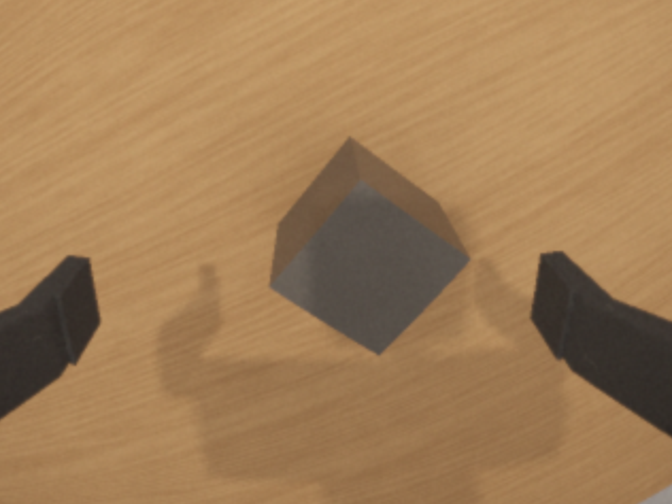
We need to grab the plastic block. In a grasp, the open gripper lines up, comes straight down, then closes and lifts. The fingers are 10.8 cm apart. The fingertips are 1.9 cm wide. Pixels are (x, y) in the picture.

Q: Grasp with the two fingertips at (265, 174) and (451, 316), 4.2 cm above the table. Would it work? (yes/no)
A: yes
